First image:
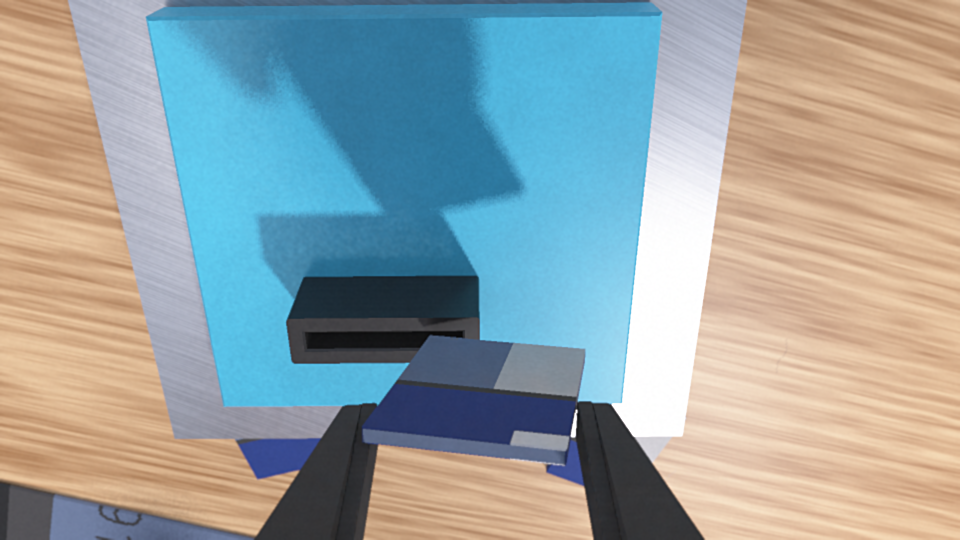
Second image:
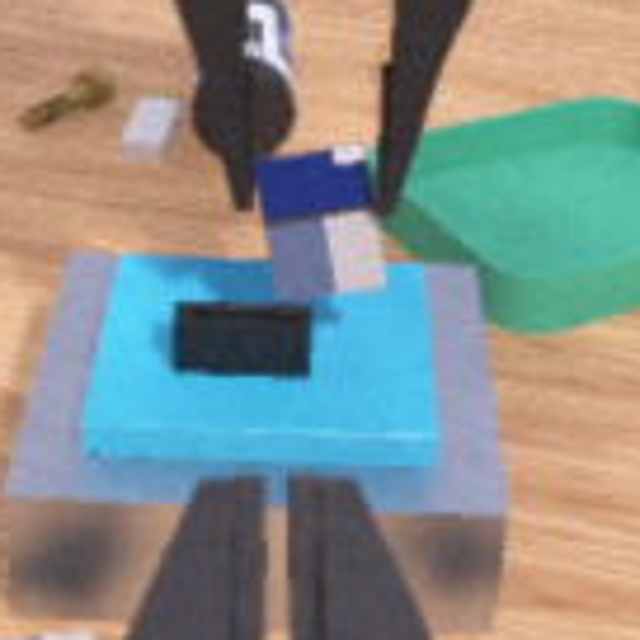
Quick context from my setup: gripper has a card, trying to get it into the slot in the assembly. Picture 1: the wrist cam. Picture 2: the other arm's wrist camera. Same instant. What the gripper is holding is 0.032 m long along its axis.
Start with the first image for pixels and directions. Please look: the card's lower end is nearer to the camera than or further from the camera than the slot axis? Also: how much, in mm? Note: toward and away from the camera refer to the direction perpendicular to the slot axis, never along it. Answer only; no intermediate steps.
nearer, 3.1 mm
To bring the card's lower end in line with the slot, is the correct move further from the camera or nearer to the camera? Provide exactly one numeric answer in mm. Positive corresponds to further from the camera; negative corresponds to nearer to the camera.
3.1
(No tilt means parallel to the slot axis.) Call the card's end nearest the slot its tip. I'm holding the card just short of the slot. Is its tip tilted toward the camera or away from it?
Away from the camera.
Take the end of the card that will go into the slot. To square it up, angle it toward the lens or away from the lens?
Toward the lens
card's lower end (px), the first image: (506, 348)
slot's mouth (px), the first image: (384, 341)
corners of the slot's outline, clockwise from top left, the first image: (304, 333), (462, 332), (463, 348), (306, 350)
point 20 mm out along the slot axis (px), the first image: (369, 421)
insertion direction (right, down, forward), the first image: [0.00, -0.48, 0.88]
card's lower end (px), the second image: (332, 293)
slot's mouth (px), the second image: (243, 313)
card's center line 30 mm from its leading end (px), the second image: (309, 161)
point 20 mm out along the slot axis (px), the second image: (243, 233)
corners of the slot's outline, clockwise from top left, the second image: (186, 307), (300, 311), (300, 319), (185, 315)
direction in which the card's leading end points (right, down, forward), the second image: [0.18, 0.95, 0.27]
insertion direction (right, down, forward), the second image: [-0.02, 0.87, 0.48]
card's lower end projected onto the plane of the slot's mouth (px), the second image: (331, 312)
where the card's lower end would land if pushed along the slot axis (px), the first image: (505, 331)
